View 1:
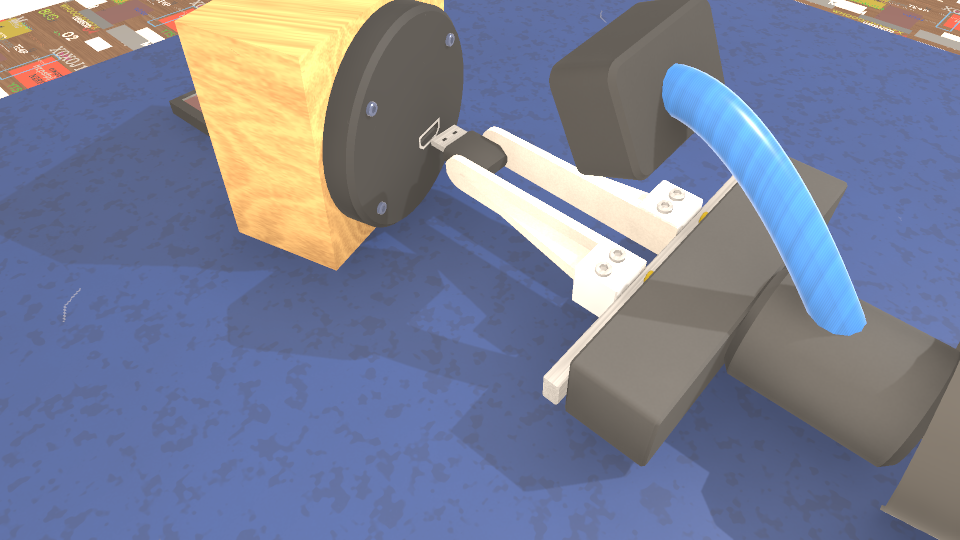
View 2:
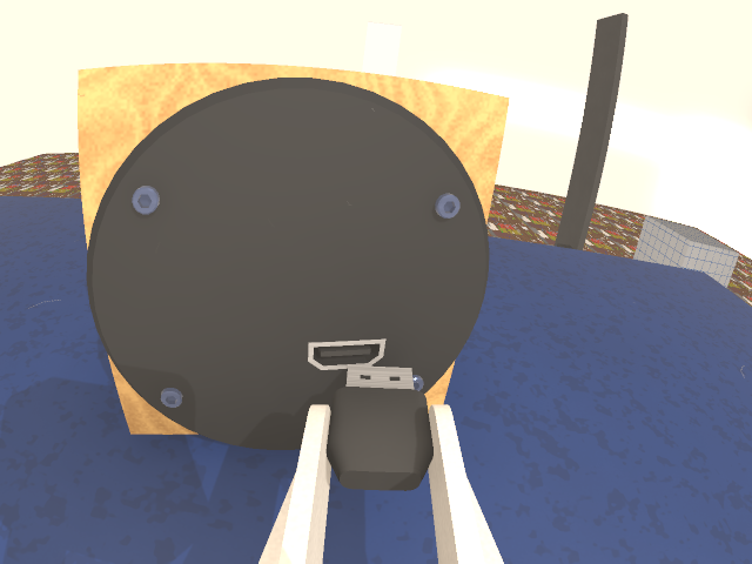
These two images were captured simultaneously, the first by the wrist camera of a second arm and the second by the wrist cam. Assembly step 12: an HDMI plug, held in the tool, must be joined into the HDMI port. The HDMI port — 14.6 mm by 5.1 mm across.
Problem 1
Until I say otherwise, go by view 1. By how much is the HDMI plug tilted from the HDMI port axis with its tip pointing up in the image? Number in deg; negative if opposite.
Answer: 10
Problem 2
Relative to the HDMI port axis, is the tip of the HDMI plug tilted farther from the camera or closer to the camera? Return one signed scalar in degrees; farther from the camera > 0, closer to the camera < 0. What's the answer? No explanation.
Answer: 12
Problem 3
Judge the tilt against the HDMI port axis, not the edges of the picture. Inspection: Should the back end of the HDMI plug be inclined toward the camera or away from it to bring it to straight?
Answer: The back end should be inclined 12° away from the camera.
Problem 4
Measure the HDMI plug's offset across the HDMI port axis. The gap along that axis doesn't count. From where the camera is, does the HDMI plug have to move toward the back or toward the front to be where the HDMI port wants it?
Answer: front
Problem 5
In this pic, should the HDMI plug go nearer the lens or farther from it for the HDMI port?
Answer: Nearer
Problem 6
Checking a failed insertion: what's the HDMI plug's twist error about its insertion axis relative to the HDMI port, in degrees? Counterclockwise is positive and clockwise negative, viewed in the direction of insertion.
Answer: 3°
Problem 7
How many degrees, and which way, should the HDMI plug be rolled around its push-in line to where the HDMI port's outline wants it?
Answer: 3° clockwise.
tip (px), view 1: (442, 136)
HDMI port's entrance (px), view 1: (429, 135)
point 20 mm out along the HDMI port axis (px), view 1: (473, 148)
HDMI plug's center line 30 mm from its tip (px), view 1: (496, 167)
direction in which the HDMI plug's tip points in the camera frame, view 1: [-0.74, -0.50, 0.44]
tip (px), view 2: (379, 373)
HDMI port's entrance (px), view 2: (346, 355)
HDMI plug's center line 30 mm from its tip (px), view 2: (380, 481)
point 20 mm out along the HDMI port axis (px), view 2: (370, 418)
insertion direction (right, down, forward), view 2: [-0.27, -0.43, 0.86]
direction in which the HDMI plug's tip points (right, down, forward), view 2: [0.00, -0.43, 0.90]
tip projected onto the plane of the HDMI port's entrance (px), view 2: (376, 368)
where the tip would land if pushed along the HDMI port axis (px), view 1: (438, 134)
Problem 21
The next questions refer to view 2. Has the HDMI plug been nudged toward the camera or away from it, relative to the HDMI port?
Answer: Away from it
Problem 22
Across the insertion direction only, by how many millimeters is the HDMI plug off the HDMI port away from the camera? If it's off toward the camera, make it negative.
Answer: +7 mm
